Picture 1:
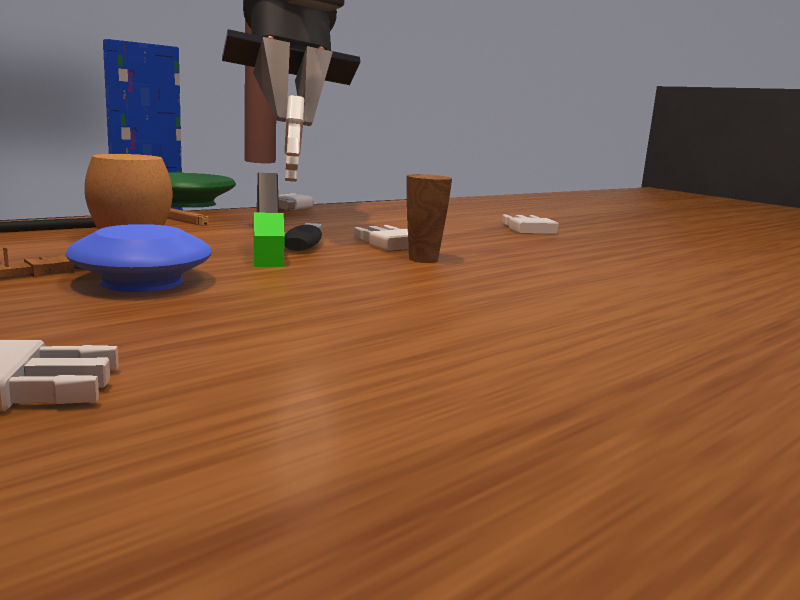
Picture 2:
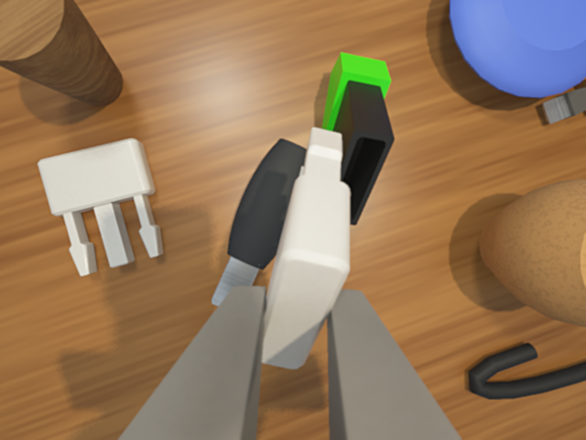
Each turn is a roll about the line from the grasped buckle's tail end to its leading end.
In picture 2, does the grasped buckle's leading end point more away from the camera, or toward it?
away

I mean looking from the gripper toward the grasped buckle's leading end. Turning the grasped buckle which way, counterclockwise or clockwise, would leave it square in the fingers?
counterclockwise

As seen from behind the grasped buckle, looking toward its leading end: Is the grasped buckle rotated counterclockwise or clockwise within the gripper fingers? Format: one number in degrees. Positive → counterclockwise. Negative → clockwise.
-10.3

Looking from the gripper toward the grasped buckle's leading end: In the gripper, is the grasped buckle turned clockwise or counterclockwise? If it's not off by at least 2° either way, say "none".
clockwise

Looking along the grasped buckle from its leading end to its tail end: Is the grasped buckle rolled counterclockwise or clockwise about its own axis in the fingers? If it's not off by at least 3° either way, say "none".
counterclockwise
